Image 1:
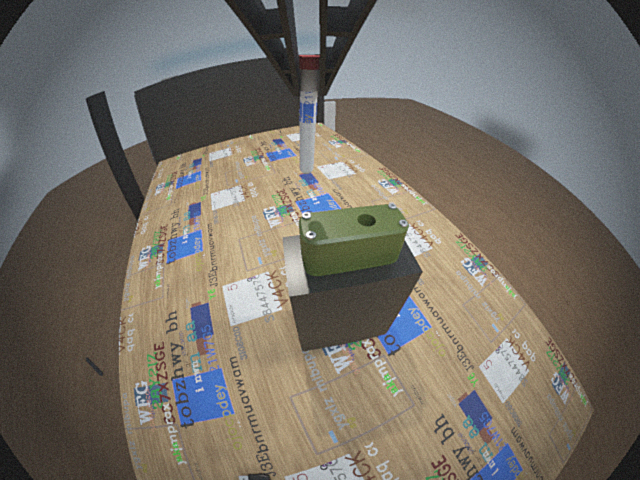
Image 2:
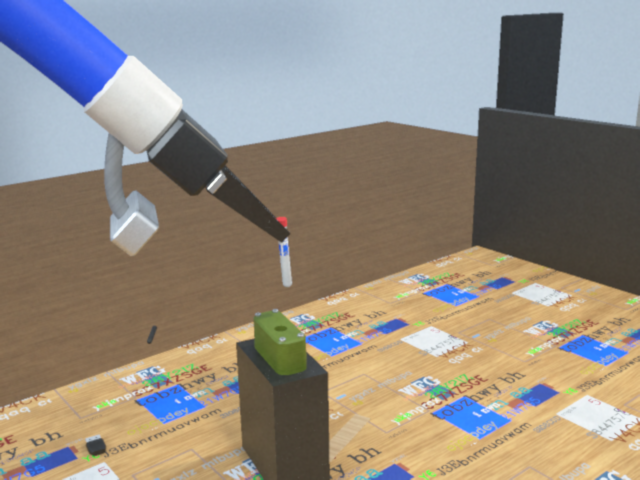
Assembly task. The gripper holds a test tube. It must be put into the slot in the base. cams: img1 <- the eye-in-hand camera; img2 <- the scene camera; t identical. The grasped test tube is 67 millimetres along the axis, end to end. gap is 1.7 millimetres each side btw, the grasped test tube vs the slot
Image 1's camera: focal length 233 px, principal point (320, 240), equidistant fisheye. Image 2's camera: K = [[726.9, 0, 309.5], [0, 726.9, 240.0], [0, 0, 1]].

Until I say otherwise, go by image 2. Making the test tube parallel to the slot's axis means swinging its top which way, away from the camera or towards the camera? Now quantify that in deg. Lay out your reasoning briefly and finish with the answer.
If it were straight, the test tube would be seen about 68° from end-on
It's seen about 63° from end-on
Its top leans 68 - 63 = 5° towards the camera, so its leading end points away from the camera
Answer: Away, 5°
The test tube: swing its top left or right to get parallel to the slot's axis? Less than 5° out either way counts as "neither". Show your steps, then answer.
Leading end at (287, 286)
50 mm back along its center line: (282, 236)
If it were straight, that would be at (285, 234)
The difference has a component of 3.4 px left
At about 1.12 px/mm, that's 3.4 / 1.12 = 3.0 mm
Its top leans asin(3.0 / 50) = 3° that way, so its leading end points right
Answer: neither
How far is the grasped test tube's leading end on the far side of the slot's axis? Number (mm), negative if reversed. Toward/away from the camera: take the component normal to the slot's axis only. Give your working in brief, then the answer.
Image 2: leading end at (287, 286), slot at (280, 328)
Image 1: leading end at (306, 172), slot at (366, 220)
Let g be the gap along the axis, d the offset away from image 2's camera, and s the offset to the right in image 2
s ≈ 7.6 mm
In image 2 it looks 37.8 mm out along the axis: 0.9 g + 0.43 d = 37.8
In image 1 it looks -38.8 mm across the axis (right is positive): -1.0 d - 0.05 s = -38.8
Solving: g = 23.6 mm, d = 38.4 mm
Answer: 38.4
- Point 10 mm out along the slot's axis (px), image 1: (368, 207)
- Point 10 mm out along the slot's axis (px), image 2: (280, 318)
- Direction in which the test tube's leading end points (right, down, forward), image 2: [0.08, 0.92, 0.39]
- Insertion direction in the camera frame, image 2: [0.02, 0.95, 0.32]
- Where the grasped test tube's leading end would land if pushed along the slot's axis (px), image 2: (288, 310)
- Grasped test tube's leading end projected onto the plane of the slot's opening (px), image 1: (307, 204)
